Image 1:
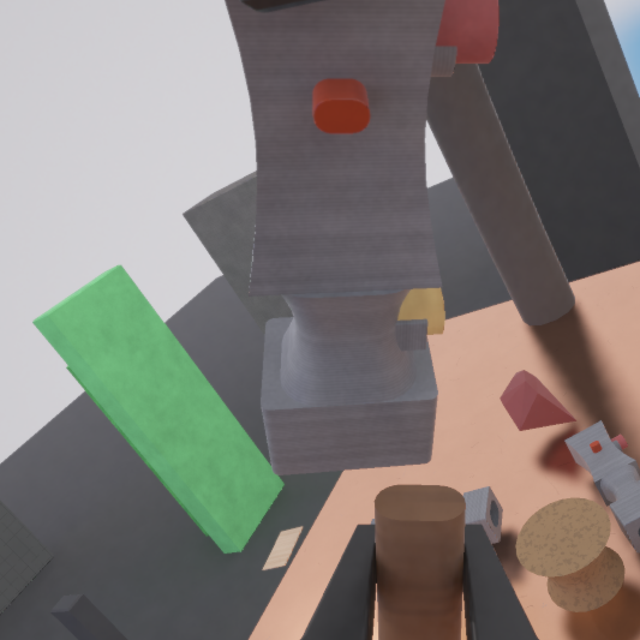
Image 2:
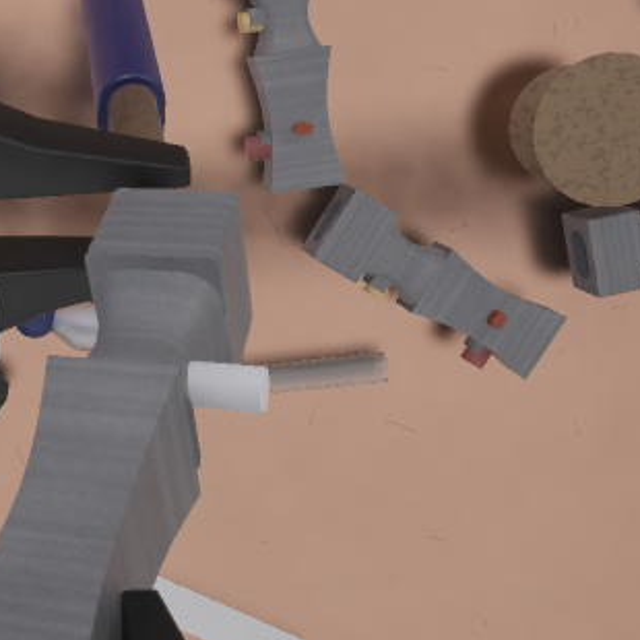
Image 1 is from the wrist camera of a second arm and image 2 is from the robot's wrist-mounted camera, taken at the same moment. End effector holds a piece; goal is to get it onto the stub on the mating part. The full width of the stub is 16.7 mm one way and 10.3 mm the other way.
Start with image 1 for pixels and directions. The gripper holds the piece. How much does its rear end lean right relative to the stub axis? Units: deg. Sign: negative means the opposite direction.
1

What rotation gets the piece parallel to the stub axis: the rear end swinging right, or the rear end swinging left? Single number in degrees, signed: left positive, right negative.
1

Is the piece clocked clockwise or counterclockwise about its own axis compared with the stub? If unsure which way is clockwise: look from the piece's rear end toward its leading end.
Counterclockwise

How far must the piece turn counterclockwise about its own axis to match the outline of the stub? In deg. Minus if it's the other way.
-10

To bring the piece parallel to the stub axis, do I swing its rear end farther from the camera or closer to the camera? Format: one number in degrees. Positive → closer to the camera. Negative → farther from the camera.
-20

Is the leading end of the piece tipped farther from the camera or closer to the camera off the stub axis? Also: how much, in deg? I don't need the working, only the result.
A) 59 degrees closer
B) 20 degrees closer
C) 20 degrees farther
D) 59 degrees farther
C

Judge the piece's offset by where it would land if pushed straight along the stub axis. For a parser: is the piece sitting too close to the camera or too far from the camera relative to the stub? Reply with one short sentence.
It is too far from the camera.

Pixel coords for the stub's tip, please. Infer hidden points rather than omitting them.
[419, 502]

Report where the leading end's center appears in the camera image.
[350, 422]

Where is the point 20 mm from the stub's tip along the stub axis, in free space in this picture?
[420, 406]

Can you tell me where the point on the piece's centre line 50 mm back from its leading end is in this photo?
[341, 172]

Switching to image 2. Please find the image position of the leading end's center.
[184, 255]

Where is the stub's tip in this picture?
[157, 260]

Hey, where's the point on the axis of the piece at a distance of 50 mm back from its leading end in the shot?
[102, 494]

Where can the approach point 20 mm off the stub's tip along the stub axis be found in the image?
[171, 333]

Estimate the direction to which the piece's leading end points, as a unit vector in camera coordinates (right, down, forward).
[0.31, -0.60, 0.74]

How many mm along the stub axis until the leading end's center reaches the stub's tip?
15.1 mm

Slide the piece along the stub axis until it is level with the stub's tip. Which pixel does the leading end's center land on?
[173, 203]

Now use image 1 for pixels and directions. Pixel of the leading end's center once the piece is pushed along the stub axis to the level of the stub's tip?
[353, 492]

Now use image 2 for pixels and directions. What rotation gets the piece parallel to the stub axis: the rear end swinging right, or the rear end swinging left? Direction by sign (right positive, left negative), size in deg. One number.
20

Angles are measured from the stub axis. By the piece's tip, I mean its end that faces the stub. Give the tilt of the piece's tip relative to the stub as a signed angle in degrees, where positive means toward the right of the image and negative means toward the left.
+20°
